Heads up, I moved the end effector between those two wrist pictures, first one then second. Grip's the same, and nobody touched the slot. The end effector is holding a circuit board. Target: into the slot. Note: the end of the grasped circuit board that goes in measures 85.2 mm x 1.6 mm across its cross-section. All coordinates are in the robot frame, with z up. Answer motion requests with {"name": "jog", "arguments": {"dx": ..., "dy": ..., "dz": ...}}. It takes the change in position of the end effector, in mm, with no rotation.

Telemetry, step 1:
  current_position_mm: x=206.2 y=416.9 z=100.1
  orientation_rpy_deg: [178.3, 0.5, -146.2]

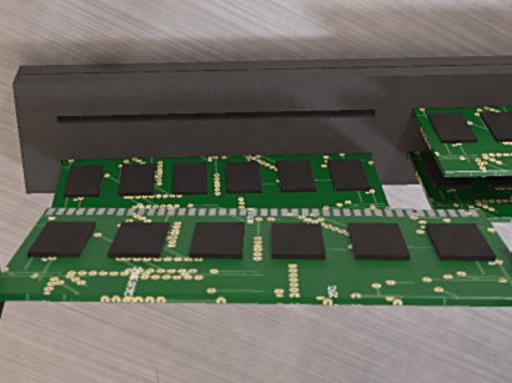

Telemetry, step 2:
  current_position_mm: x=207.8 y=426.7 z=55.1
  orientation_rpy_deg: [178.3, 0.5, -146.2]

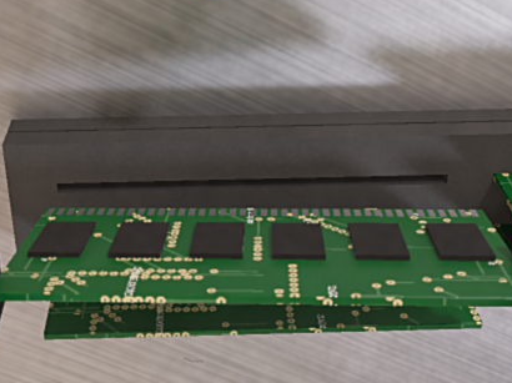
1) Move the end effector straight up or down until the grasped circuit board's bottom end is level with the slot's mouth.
{"name": "jog", "arguments": {"dx": 0.0, "dy": 0.0, "dz": -19.6}}
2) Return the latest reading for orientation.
[178.3, 0.5, -146.2]
